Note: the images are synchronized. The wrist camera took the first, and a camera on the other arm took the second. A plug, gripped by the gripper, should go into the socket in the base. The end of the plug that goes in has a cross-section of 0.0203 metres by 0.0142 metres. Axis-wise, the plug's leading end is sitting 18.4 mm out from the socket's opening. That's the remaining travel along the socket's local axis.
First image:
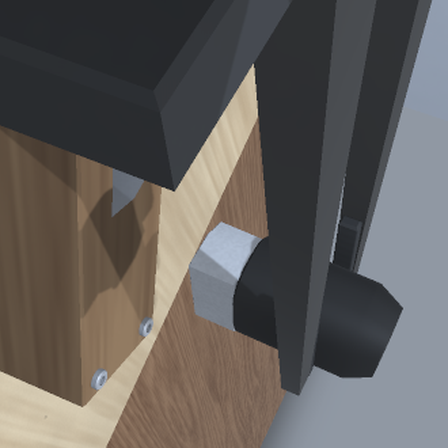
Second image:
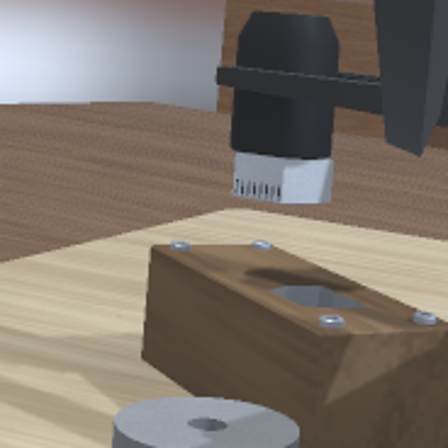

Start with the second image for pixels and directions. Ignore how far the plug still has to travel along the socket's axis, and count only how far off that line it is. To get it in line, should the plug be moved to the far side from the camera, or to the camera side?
To the camera side, 16.7 mm.
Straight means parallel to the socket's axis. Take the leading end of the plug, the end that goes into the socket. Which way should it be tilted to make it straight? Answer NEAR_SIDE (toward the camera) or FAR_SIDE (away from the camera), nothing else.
FAR_SIDE
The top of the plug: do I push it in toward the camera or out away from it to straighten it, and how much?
In toward the camera, 2 degrees
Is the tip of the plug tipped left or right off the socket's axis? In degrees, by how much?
1° right
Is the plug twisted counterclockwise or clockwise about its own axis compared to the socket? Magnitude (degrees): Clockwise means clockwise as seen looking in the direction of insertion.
24° counterclockwise
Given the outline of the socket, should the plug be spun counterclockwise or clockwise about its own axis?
Clockwise
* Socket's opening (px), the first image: [132, 155]
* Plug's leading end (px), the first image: [206, 265]
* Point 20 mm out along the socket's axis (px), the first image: [222, 188]
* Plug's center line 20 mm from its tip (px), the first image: [290, 301]
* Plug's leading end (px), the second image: [276, 198]
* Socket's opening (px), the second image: [314, 296]
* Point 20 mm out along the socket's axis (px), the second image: [323, 207]
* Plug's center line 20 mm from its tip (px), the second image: [283, 112]
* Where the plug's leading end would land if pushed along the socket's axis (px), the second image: [269, 276]
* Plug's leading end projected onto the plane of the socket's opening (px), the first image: [131, 236]
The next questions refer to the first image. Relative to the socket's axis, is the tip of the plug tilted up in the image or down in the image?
Up
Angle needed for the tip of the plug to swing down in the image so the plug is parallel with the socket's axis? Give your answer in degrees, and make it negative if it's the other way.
2
